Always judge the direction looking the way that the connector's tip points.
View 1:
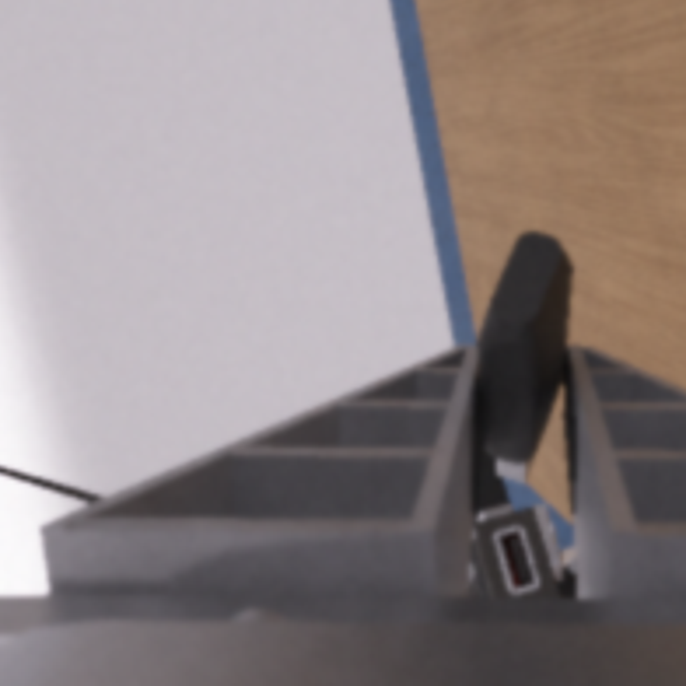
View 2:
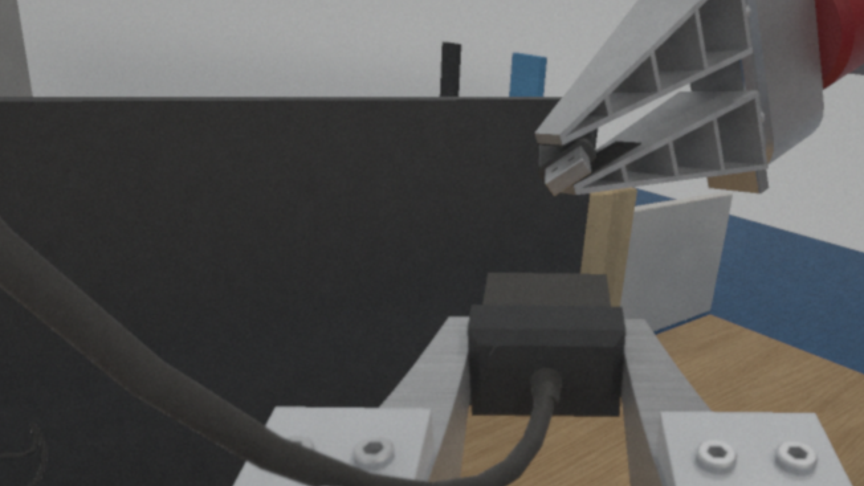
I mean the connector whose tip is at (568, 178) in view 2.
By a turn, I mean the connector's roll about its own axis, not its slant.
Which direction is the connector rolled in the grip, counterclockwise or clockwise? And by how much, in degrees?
19° clockwise
